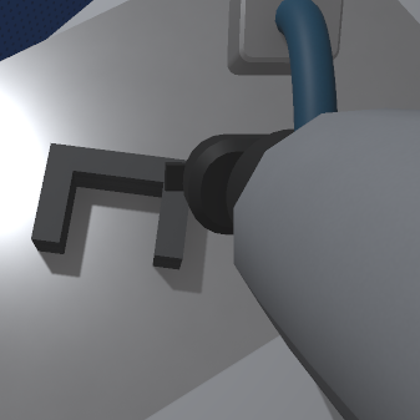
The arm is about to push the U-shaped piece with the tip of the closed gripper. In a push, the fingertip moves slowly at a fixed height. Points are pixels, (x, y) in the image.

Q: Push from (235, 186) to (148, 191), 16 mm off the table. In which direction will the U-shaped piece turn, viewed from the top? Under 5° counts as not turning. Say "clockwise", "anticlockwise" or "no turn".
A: no turn
